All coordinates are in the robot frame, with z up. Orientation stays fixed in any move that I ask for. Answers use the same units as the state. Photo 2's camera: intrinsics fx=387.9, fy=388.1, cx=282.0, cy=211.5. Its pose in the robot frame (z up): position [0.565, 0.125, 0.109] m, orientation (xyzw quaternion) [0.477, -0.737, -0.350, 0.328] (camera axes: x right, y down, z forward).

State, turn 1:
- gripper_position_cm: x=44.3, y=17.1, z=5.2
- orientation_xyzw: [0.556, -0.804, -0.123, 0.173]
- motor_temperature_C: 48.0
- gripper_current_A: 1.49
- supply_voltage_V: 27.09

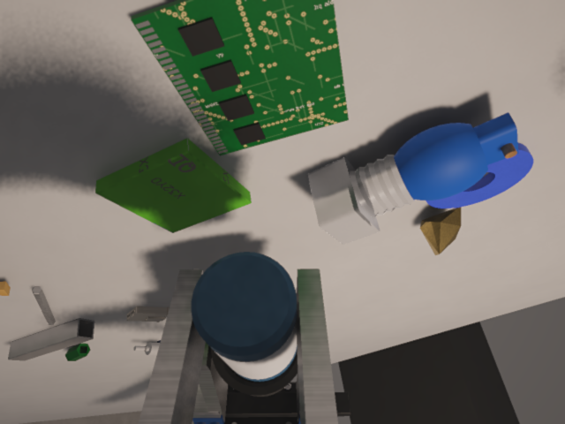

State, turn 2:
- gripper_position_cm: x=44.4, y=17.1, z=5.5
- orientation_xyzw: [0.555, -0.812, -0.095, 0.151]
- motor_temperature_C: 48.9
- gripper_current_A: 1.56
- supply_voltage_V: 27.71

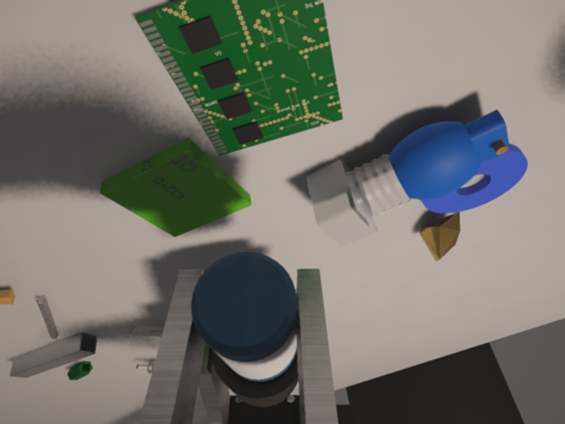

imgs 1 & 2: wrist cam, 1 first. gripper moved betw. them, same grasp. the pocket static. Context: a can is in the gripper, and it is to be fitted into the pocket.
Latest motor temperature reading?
48.9 C
